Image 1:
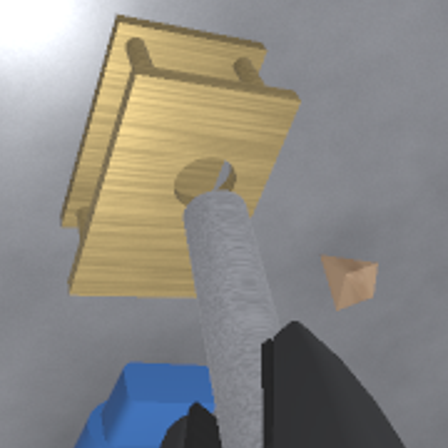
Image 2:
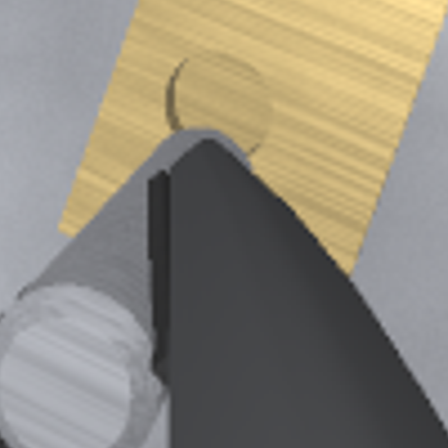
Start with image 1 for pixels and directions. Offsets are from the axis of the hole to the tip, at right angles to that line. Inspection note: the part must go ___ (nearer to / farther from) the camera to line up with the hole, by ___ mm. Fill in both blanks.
Farther from, 6.2 mm
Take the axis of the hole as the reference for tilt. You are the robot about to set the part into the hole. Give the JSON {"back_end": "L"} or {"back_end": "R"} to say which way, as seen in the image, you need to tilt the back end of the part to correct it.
{"back_end": "R"}
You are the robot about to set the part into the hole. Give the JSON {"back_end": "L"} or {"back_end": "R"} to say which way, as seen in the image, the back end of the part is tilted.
{"back_end": "L"}
